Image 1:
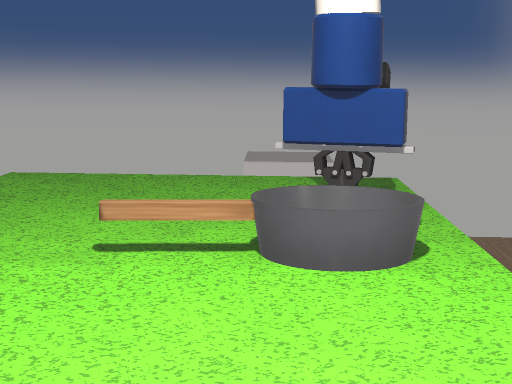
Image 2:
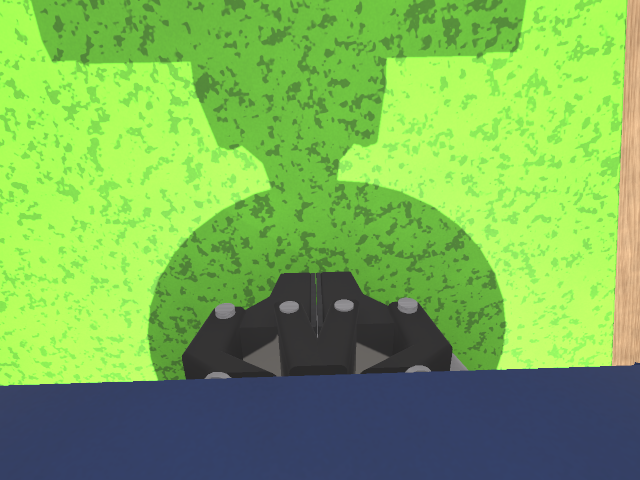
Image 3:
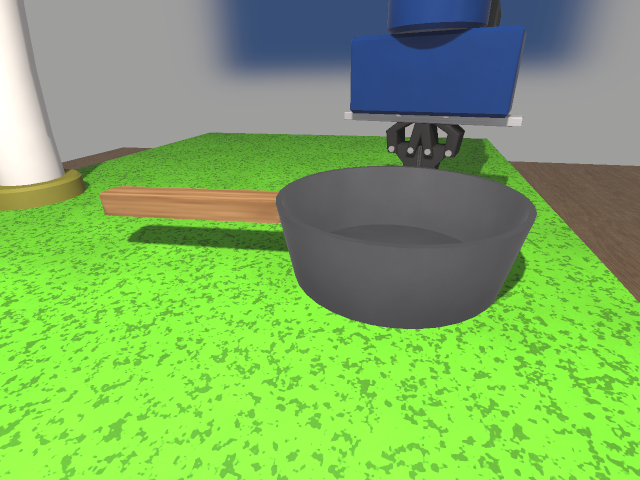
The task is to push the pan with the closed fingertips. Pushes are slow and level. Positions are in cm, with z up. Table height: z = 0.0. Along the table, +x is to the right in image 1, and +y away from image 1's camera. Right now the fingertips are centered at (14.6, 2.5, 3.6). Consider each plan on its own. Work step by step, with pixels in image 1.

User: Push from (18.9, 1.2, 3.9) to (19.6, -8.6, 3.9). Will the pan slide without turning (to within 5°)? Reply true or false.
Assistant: Center of mass: (325, 233)
Path: (391, 195) to (420, 213)
Looking along the push, its line passes 7.2 cm left of the center of mass.
Pushing on the left turns it clockwise.
Answer: false

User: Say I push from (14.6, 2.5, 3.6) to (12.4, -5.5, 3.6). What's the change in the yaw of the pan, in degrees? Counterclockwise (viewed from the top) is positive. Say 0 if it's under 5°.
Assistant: Center of mass: (325, 233)
Path: (343, 196) to (327, 210)
The line of the push goes through the center of mass.
That leaves almost no lever to turn it.
Answer: 0

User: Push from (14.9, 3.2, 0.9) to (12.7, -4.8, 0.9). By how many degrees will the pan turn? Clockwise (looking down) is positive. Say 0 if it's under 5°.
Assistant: Center of mass: (325, 233)
Path: (344, 223) to (328, 240)
Looking along the push, its line passes 0.1 cm left of the center of mass.
That leaves almost no lever to turn it.
Answer: 0
